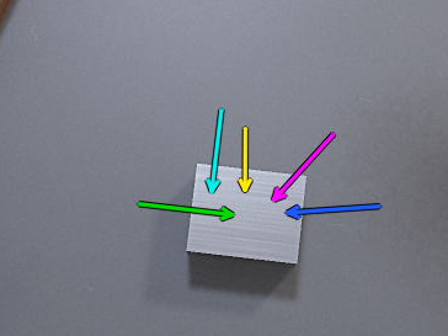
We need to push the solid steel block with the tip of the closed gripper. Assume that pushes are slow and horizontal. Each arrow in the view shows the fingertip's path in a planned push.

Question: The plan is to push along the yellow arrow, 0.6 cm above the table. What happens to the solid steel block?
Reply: It slides along with almost no turn.
